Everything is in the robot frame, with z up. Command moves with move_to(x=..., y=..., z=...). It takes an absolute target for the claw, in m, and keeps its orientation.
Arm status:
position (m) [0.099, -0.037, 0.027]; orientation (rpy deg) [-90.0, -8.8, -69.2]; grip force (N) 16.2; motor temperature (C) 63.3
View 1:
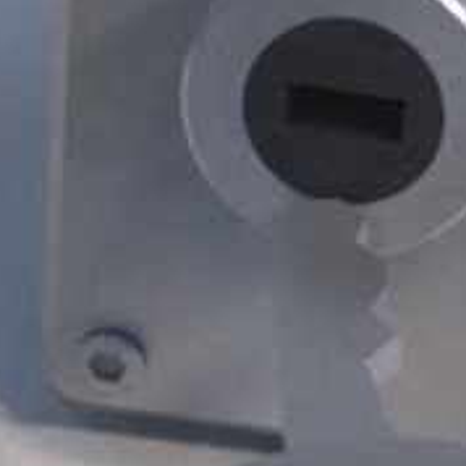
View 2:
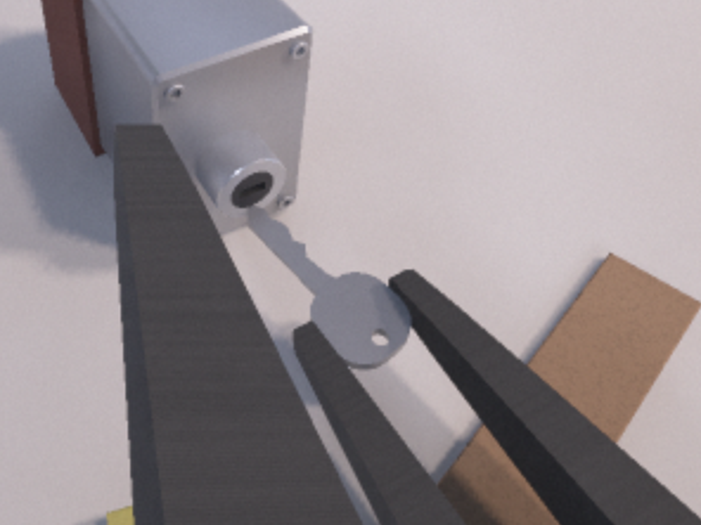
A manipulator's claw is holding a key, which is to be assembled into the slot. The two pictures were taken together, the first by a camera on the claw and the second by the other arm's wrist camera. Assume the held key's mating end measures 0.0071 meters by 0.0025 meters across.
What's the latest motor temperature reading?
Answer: 63.3 C
